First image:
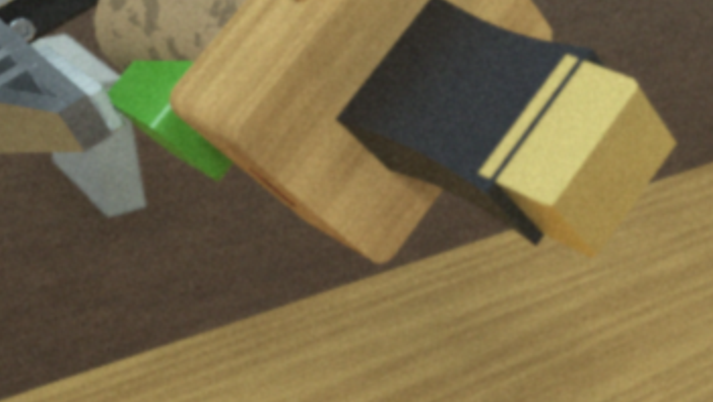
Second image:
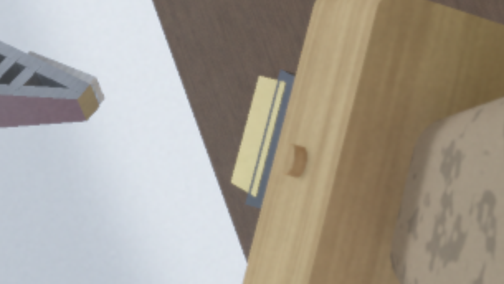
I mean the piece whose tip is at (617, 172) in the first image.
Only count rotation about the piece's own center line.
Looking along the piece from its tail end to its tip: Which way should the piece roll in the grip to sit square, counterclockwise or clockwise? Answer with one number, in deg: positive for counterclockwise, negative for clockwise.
+17
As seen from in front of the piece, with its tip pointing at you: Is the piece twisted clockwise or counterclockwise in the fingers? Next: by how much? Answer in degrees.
17° counterclockwise
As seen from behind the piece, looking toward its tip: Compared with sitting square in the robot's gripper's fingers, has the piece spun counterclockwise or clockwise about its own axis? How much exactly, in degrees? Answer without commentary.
17° clockwise
